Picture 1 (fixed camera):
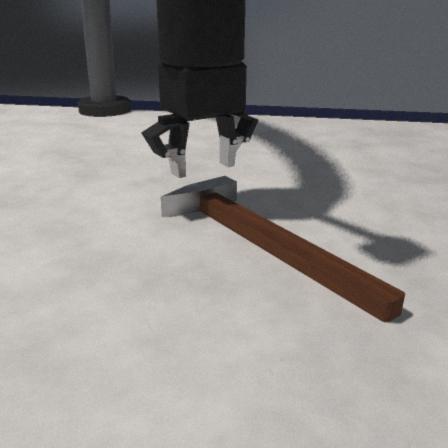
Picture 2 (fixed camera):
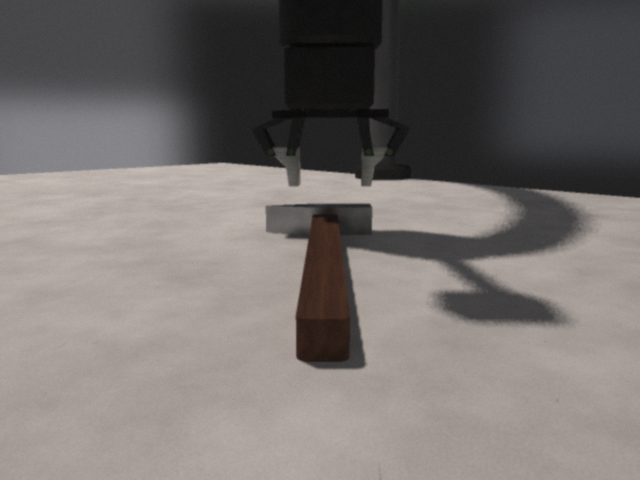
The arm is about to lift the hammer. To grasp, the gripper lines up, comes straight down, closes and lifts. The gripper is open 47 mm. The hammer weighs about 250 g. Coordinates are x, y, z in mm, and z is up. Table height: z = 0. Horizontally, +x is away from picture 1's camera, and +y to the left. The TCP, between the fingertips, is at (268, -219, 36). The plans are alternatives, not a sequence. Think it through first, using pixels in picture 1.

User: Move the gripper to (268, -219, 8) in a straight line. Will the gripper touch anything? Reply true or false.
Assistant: Path of the gripper's tip: (203, 169) to (203, 196)
Height above the table: 36 mm to 8 mm
After 16 mm, a finger hits the hammer at (186, 192).
Answer: true

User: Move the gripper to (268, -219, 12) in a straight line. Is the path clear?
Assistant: Path of the gripper's tip: (203, 169) to (203, 192)
Height above the table: 36 mm to 12 mm
After 16 mm, a finger hits the hammer at (186, 192).
Answer: No

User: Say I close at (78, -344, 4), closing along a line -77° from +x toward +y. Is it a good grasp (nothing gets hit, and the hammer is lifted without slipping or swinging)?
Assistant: Open fingertips: (357, 326) and (424, 315)
Their height above the table: 4 mm
Way in: clear.
The fingers overlap it by 12 mm from their tips.
They only catch its edge, so the first finger pushes it aside.
Answer: No.
